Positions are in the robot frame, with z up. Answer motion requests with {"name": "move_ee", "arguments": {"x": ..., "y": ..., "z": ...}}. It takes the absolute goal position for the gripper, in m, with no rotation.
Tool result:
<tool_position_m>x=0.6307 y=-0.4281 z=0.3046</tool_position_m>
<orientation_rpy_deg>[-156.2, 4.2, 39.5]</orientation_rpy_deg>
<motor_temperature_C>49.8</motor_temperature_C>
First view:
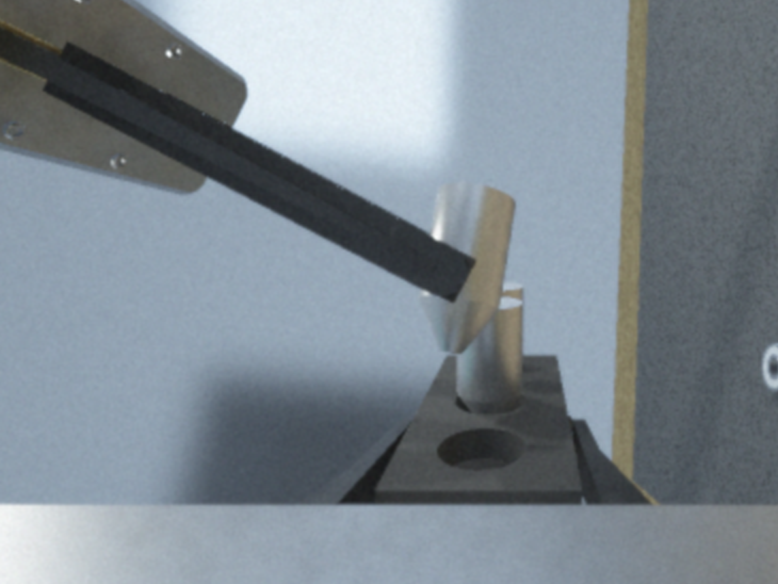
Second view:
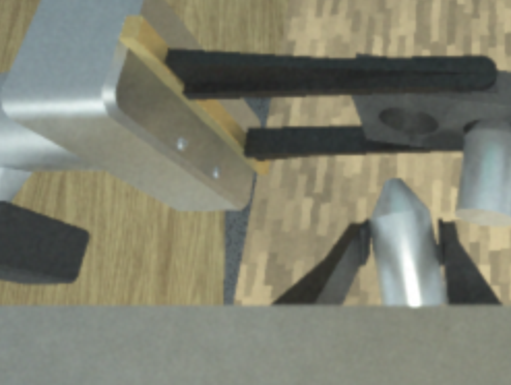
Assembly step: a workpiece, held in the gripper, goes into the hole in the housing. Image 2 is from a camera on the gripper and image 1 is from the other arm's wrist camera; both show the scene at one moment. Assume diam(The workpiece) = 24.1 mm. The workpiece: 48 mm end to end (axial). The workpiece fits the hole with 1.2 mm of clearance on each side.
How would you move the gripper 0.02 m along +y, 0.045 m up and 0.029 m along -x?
{"name": "move_ee", "arguments": {"x": 0.6017, "y": -0.4081, "z": 0.3496}}

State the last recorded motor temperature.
49.8 C
